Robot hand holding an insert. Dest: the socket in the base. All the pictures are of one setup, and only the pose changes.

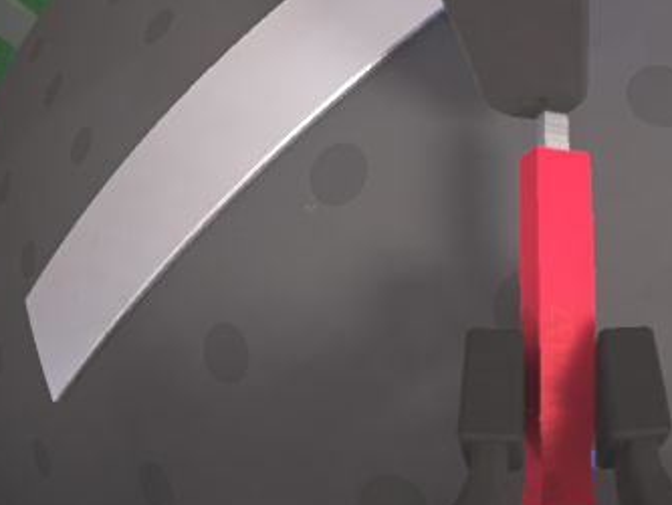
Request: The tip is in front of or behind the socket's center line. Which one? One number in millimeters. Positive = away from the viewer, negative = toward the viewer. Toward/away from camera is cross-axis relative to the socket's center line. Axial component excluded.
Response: 0.6
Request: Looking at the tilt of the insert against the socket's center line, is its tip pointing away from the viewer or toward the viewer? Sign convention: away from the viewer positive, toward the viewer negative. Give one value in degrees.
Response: -2
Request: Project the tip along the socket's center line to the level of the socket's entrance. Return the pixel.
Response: (552, 103)

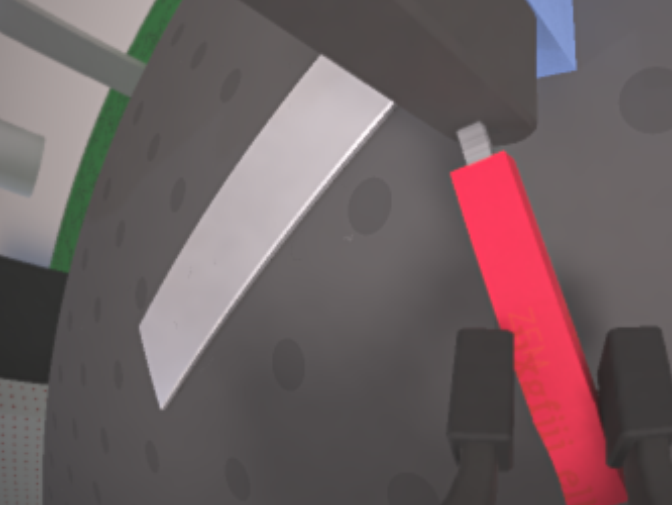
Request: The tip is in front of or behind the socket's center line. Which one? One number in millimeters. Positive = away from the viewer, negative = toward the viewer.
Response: -3.2
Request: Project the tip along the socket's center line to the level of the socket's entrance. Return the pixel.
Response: (471, 123)

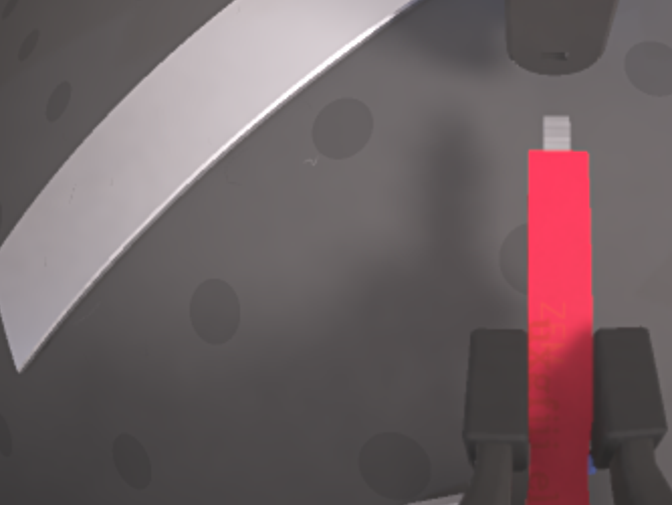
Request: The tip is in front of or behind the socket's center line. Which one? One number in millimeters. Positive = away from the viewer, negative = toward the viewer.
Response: 0.0
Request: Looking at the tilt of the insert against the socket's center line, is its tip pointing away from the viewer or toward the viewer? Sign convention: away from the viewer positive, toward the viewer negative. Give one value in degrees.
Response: 0
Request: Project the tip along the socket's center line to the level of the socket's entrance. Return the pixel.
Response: (554, 56)

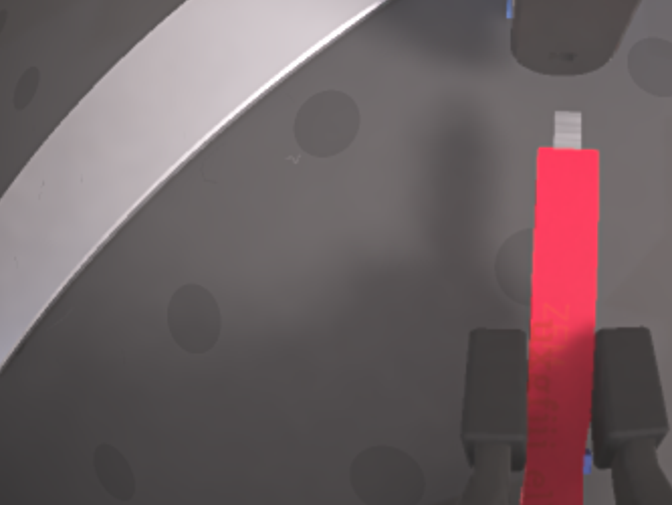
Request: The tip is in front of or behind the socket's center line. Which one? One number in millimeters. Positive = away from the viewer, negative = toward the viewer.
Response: 2.5
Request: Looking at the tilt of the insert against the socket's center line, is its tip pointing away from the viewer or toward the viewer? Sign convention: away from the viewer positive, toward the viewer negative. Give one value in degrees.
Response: 0
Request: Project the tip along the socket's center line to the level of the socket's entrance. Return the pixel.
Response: (566, 65)

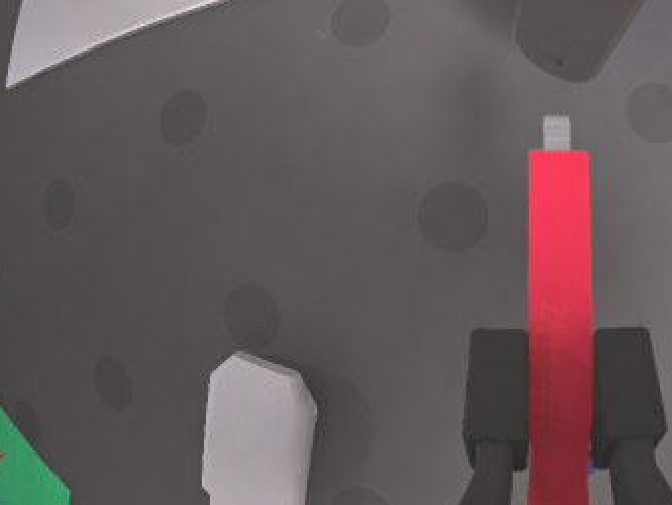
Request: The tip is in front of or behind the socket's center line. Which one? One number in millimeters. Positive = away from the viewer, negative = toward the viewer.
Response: -3.3
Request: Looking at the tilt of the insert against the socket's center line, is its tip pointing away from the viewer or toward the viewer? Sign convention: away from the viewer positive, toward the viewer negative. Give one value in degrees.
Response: 10
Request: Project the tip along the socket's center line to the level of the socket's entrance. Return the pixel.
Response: (585, 67)

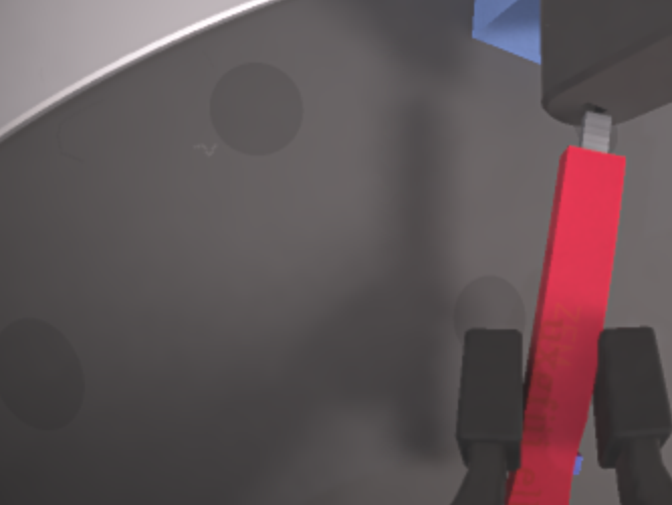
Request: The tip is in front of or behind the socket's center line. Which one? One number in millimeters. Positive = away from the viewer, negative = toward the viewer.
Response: 1.4
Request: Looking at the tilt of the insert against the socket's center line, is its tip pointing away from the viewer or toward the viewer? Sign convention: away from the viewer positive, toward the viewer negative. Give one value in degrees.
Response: -2
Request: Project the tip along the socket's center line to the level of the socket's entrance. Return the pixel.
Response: (597, 113)

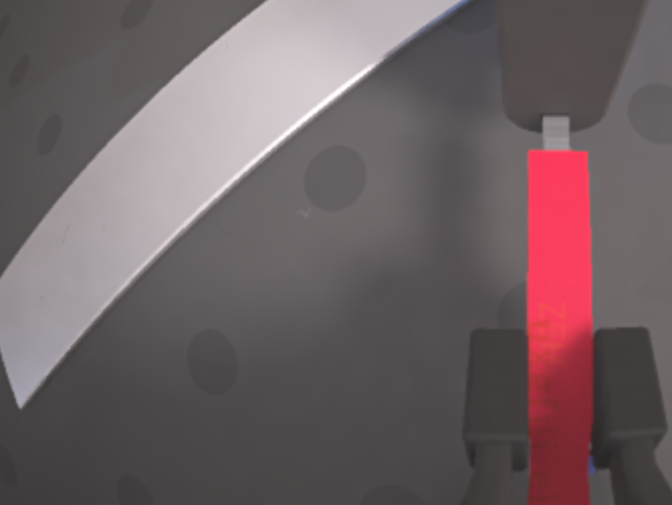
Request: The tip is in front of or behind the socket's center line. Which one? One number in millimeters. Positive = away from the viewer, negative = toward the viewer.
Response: 0.0
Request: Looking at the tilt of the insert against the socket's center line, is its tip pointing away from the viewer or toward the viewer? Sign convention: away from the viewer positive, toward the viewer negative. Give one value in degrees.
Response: 0
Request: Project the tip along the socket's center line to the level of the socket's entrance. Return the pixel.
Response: (555, 118)

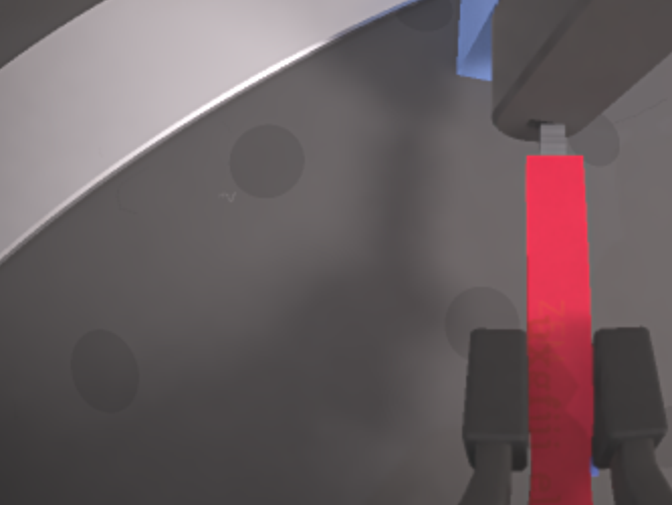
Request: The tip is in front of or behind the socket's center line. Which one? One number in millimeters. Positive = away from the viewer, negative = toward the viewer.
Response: 0.9
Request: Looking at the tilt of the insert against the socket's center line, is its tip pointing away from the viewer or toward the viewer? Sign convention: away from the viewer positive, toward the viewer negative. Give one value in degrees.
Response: 2
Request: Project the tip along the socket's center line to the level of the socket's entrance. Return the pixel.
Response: (552, 126)
